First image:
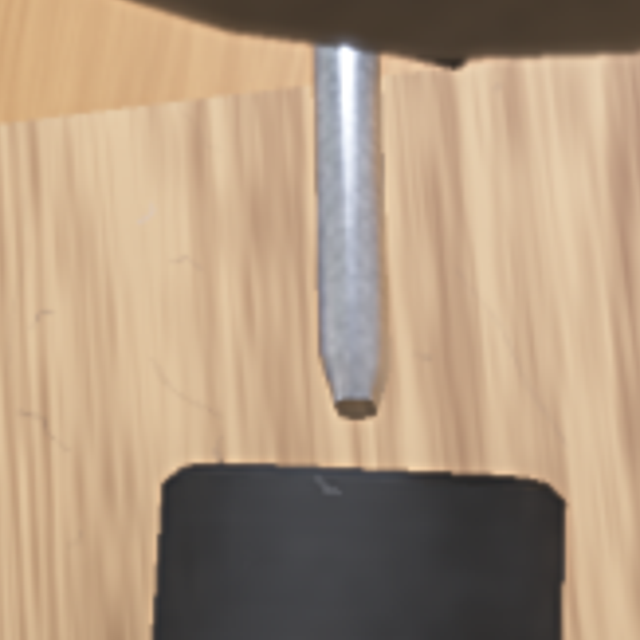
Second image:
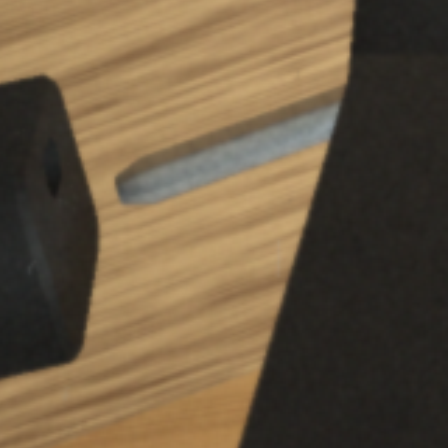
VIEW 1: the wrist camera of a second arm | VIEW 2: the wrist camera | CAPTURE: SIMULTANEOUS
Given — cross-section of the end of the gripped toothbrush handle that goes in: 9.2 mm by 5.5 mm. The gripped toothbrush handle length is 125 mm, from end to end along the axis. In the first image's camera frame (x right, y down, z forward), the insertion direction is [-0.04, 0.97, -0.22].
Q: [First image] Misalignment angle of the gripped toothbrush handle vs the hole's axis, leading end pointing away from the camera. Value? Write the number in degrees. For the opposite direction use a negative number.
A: -8
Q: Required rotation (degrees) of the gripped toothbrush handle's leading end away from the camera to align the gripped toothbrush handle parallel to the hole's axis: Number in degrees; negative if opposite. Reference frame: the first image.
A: 8
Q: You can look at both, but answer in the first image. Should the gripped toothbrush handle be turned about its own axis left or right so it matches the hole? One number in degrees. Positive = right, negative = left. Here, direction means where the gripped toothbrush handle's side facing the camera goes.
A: 6
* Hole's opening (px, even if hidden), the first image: (275, 497)
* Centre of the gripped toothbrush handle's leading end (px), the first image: (356, 409)
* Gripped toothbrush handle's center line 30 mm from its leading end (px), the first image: (347, 78)
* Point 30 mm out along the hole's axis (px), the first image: (295, 139)
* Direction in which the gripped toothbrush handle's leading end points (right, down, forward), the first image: [0.03, 0.93, -0.36]
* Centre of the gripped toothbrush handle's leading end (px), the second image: (118, 190)
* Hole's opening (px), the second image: (52, 166)
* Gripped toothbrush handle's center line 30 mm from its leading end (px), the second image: (322, 117)
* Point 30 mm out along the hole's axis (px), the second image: (267, 119)
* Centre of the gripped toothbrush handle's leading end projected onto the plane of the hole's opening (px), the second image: (64, 202)
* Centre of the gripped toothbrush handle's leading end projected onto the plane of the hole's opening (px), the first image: (351, 501)
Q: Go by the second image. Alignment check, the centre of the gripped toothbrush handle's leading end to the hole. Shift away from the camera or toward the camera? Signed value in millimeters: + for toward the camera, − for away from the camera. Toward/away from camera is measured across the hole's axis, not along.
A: 3.2
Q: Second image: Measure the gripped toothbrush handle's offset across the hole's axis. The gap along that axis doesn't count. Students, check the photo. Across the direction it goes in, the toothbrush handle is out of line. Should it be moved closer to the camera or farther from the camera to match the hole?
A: Closer
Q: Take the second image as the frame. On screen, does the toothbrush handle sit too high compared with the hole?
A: No
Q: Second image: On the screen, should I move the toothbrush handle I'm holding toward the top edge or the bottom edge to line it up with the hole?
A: top
